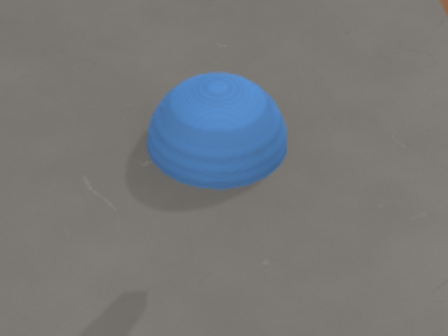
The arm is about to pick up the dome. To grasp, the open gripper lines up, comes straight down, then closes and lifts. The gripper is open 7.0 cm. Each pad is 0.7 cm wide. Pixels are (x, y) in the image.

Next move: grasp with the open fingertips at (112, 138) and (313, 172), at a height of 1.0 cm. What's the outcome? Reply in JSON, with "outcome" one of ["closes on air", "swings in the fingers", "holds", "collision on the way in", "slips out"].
{"outcome": "slips out"}
